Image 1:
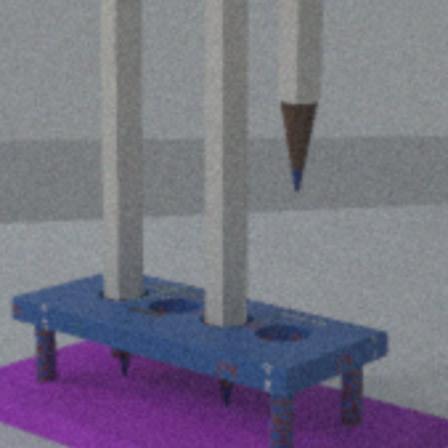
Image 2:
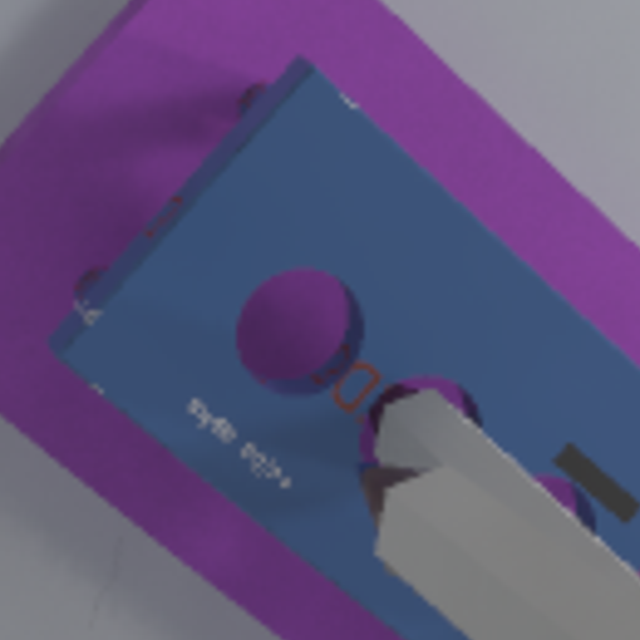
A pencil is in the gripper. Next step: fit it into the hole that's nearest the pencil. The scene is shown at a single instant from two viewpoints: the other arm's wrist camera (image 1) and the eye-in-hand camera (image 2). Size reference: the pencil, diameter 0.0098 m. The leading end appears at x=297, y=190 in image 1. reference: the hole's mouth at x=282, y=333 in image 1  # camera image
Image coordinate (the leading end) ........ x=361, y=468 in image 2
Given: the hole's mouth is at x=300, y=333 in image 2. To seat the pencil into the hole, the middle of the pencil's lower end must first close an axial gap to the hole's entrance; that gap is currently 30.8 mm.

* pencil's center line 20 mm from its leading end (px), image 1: x=299, y=100
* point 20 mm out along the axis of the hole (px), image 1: x=283, y=243
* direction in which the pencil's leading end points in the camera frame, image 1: [-0.01, 0.96, 0.26]
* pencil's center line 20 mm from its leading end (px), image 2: x=434, y=527
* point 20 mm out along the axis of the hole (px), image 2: x=359, y=395
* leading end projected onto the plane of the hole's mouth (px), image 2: x=269, y=363
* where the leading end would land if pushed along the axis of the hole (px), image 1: x=295, y=329
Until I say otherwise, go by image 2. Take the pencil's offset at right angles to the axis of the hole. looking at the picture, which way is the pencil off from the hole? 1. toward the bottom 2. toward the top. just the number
1
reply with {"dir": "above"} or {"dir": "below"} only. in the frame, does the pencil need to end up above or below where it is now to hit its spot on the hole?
{"dir": "above"}
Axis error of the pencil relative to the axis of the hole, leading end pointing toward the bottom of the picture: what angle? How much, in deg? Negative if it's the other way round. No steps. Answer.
6
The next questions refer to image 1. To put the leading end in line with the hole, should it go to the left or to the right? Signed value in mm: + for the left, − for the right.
2.8
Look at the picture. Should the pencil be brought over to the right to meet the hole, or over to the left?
left
